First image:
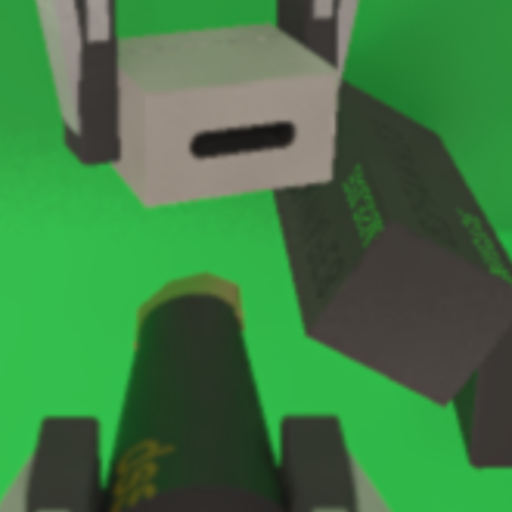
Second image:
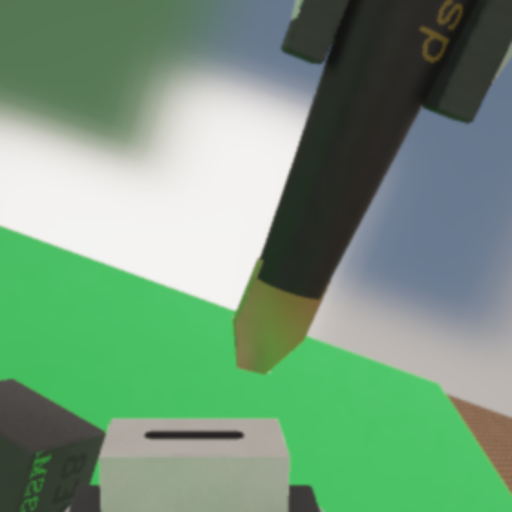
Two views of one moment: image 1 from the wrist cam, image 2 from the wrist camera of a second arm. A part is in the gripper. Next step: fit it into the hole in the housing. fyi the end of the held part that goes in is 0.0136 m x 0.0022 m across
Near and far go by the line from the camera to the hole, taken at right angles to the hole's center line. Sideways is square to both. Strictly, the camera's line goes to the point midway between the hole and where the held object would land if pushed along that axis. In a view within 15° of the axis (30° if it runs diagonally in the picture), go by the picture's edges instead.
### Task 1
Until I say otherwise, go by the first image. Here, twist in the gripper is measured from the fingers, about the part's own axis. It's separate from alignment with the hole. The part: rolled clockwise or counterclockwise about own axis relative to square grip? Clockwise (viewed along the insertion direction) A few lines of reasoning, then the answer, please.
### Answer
Across its tip, its midline runs from [168, 284] to [208, 274]
Square in the fingers, that would run from [167, 279] to [209, 279]
So it's rolled about 14° counterclockwise
Answer: Counterclockwise
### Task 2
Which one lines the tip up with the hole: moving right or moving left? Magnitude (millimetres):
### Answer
Right, 18.1 mm
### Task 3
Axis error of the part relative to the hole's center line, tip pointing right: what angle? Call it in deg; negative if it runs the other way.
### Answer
+11
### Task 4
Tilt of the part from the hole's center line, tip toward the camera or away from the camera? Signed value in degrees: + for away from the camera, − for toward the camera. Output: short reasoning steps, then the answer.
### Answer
Tip at [188, 279]
50 mm back along its center line: [190, 466]
If it were straight, that would be at [361, 499]
The difference has a component of 115.2 px toward the camera
At about 7.46 px/mm, that's 115.2 / 7.46 = 15.4 mm
Its tail end leans asin(15.4 / 50) = 18° that way, so its tip points away from the camera
Answer: +18
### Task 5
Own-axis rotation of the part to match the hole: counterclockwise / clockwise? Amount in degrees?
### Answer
Clockwise, 14°
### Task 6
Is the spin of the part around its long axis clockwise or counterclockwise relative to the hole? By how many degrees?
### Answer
Counterclockwise, 14°
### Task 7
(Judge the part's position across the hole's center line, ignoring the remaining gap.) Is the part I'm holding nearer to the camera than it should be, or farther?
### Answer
It's farther than it should be.
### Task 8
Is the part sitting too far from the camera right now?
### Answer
Yes
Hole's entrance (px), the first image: [243, 139]
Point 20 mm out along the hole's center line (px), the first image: [307, 198]
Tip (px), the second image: [251, 370]
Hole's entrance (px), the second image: [194, 435]
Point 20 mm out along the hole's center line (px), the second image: [194, 306]
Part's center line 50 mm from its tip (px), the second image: [378, 76]
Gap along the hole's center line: 5.6 mm
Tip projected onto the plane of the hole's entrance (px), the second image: [250, 401]
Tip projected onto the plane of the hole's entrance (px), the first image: [174, 261]
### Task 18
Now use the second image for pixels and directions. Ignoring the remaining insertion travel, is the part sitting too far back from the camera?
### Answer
Yes.
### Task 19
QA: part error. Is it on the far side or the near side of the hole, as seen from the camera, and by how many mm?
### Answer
Far side, 17.1 mm
